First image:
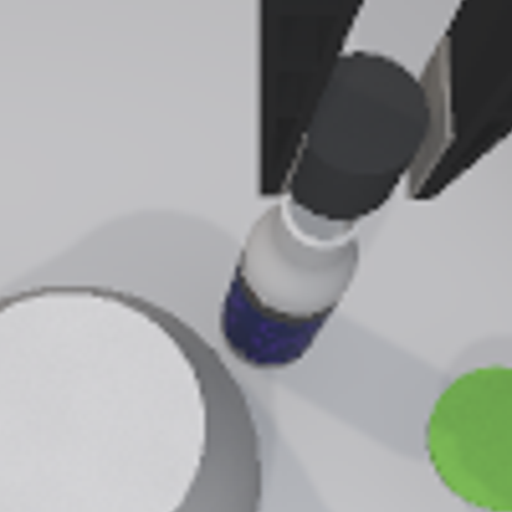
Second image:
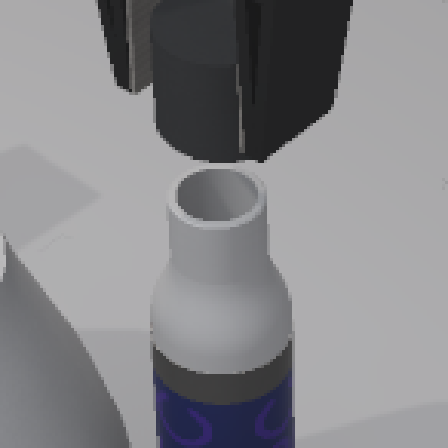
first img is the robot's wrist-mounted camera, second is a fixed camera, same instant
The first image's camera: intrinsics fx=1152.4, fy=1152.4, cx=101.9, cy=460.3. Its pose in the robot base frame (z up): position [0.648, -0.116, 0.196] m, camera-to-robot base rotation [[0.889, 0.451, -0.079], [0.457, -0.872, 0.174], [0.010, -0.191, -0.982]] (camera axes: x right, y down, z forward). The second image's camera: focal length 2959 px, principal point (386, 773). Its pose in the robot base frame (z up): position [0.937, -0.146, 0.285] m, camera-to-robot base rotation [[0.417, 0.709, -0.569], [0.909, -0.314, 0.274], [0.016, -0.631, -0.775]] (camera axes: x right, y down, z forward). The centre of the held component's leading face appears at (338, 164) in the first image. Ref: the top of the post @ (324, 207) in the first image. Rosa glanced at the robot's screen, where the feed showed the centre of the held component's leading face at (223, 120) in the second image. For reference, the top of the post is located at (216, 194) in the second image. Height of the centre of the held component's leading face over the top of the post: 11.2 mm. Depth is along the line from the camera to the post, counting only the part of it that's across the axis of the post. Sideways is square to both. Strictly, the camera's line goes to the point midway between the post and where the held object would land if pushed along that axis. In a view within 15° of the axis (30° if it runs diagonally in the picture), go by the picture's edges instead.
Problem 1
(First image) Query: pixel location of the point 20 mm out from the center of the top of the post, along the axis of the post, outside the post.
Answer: (352, 149)
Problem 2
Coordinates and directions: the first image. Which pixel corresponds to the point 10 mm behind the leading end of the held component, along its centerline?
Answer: (354, 132)
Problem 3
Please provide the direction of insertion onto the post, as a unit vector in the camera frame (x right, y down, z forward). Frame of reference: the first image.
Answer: [-0.01, 0.19, 0.98]
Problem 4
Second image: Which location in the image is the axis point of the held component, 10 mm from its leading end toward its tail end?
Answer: (221, 58)
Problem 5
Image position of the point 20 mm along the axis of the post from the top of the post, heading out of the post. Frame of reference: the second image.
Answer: (212, 73)
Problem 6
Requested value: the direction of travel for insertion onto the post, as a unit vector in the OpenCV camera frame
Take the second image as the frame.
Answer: [-0.02, 0.63, 0.78]
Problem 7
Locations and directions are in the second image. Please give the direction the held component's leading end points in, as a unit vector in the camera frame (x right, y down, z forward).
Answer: [-0.02, 0.63, 0.78]
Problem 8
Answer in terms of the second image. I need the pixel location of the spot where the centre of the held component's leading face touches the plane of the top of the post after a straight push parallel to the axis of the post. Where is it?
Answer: (226, 187)
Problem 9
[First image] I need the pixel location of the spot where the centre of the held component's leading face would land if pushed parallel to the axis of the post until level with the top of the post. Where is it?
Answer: (323, 195)
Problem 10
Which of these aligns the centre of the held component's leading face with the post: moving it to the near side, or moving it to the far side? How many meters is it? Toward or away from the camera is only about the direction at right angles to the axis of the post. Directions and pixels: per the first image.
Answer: 0.0017 m to the near side
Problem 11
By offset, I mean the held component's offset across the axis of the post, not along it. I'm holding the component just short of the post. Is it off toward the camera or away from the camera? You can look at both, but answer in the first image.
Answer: It's off away from the camera.
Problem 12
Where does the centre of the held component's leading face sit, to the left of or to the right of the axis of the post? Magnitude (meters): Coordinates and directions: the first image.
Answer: 0.0008 m left
